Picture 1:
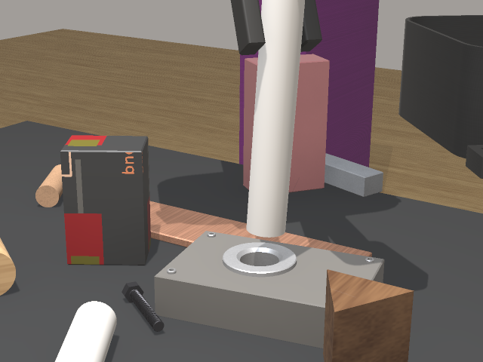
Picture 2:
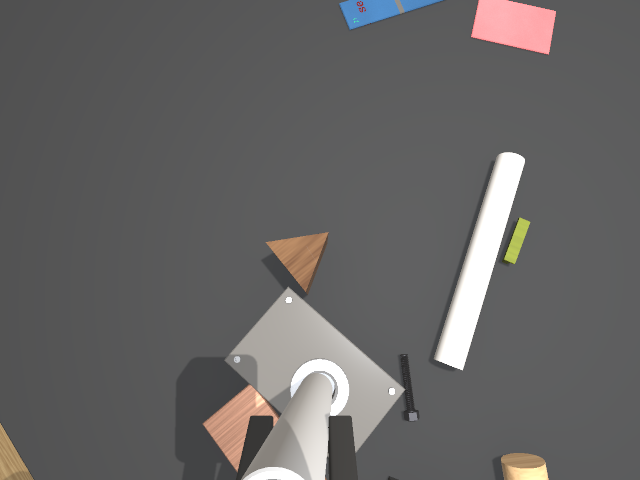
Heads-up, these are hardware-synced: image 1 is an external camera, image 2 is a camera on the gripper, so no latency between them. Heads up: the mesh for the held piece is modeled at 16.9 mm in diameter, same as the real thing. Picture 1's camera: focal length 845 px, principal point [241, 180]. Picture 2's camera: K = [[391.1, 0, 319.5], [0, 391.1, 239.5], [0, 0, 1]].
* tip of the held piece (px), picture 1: [265, 229]
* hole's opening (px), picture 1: [259, 256]
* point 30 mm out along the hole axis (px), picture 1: [260, 192]
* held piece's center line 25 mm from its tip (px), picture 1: [270, 175]
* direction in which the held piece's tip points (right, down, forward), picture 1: [-0.06, 0.94, 0.33]
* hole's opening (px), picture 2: [319, 389]
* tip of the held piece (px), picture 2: [316, 390]
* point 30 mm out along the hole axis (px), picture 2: [319, 402]
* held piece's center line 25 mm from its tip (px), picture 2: [313, 399]
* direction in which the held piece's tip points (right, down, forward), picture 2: [0.05, 0.21, 0.98]
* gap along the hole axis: 14 mm
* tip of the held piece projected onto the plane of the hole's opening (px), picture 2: [316, 385]
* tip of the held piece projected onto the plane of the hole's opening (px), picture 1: [265, 258]
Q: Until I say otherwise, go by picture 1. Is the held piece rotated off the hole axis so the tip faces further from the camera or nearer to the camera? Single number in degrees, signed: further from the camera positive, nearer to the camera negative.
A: 0
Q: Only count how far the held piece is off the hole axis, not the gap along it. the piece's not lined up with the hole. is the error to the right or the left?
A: to the right
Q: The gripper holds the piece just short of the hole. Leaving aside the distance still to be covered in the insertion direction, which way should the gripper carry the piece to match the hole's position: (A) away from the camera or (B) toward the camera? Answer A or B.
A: A
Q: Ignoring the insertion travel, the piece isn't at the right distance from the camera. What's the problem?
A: It's too close to the camera.
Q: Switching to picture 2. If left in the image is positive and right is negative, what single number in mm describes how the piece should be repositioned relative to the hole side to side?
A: -2 mm
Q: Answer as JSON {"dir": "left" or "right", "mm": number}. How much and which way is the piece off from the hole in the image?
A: {"dir": "left", "mm": 2}
